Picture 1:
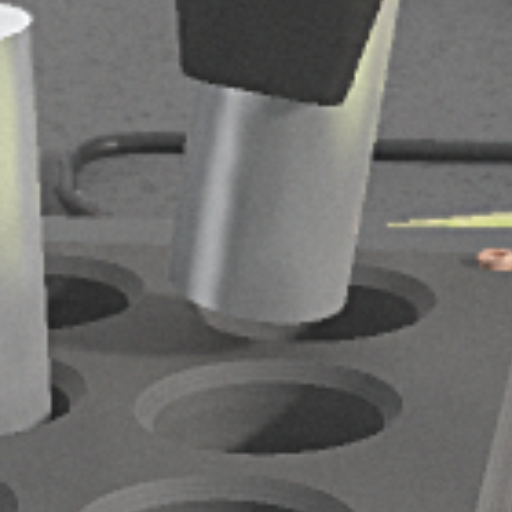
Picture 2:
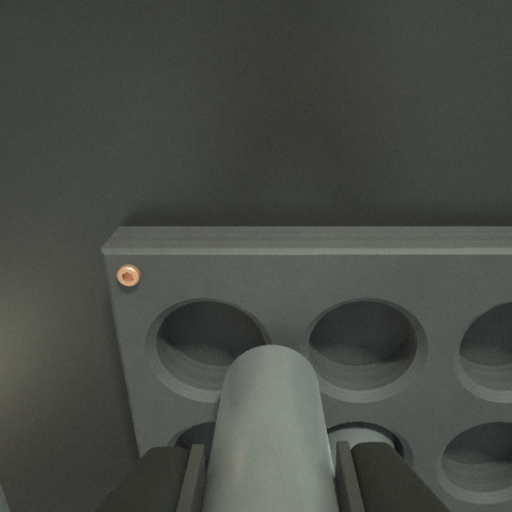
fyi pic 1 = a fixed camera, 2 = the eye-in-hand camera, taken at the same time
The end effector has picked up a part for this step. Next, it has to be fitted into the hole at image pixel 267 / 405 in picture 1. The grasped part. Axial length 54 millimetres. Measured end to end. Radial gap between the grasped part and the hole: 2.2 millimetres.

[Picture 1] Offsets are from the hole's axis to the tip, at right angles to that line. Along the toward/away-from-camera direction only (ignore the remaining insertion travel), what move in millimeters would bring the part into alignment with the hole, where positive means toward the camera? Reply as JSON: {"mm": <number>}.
{"mm": 21}
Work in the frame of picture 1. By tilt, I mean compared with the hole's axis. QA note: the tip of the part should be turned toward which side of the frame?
Right
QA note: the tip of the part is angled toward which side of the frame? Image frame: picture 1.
Left
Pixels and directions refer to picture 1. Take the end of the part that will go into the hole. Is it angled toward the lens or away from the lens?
Away from the lens
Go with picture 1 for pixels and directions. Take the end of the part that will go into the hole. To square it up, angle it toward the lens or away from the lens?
Toward the lens
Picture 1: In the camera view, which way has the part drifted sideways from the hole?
To the left
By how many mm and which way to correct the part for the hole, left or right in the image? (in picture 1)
1 mm right
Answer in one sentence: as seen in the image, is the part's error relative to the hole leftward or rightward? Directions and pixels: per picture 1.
Its error is leftward.
